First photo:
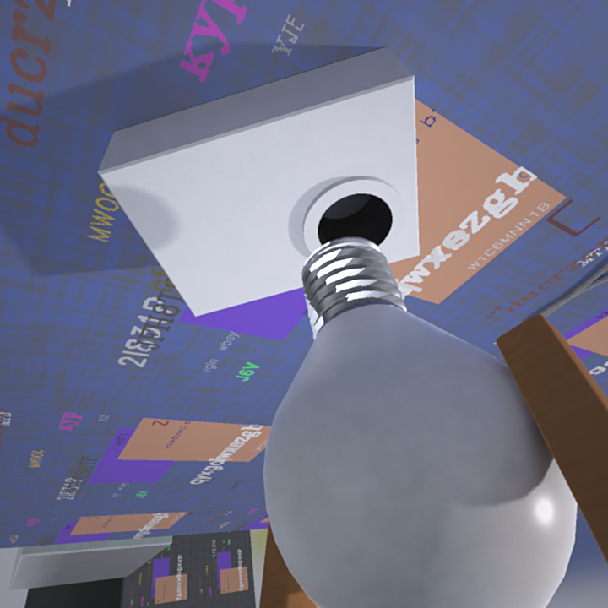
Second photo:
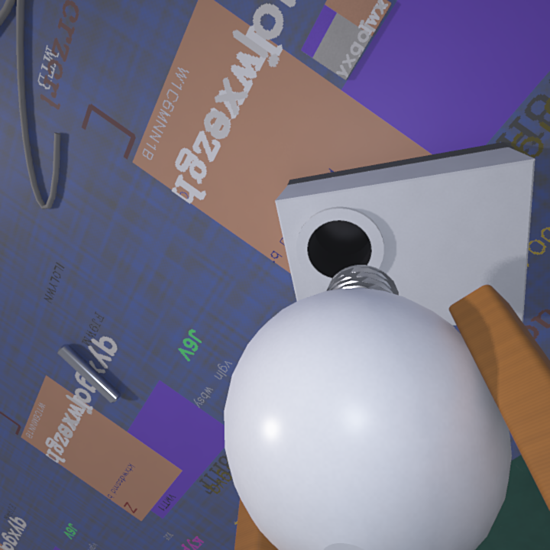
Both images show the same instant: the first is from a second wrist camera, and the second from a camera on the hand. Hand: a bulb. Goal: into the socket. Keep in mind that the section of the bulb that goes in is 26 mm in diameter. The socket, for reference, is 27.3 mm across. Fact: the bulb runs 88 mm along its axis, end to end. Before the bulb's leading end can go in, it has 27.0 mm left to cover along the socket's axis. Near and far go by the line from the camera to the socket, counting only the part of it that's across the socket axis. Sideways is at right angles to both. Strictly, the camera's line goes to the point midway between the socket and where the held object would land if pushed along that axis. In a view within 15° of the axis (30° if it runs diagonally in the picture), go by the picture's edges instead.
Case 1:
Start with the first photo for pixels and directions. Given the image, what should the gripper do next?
Swing the bulb's rear end 3° to the near side, pivoting on its leading end. Shift the bulb 8.2 mm right and 8.6 mm to the far side. Then guide it straight in.
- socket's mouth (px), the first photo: [355, 227]
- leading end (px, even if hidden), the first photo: [342, 268]
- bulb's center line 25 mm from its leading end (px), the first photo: [363, 335]
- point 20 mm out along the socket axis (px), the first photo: [369, 263]
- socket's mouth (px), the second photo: [338, 250]
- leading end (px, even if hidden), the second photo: [361, 295]
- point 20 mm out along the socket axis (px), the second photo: [335, 271]
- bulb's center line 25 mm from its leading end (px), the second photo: [359, 333]
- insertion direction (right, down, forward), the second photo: [0.22, -0.45, 0.87]
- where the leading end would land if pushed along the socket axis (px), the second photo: [362, 264]
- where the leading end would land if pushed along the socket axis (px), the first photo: [326, 217]
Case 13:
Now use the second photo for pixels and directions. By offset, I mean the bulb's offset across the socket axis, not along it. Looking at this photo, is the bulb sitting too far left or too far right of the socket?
It's sitting too far right.
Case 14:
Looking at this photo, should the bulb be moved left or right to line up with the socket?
It should be moved left.
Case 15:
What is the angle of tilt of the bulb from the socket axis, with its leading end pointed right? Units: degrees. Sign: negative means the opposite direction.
0
